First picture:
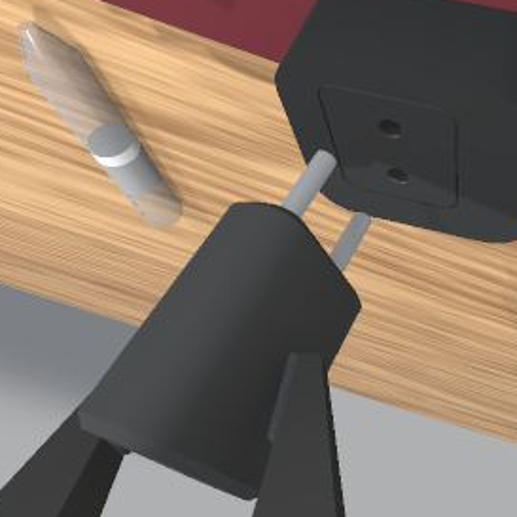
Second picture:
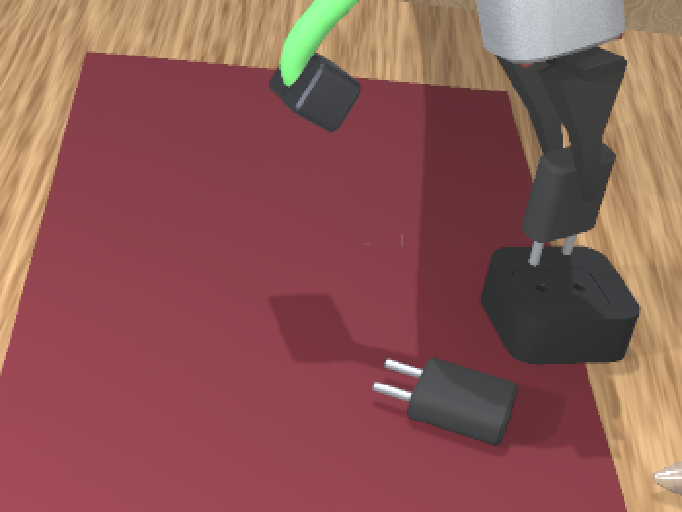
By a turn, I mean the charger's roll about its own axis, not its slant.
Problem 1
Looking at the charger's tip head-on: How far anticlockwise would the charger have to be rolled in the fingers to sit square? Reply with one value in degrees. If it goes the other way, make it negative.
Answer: 13
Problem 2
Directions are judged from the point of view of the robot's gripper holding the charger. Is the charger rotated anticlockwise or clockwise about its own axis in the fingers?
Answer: anticlockwise
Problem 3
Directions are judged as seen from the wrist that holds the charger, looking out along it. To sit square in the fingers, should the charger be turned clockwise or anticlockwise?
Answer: clockwise
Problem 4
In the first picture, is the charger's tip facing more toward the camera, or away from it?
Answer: away
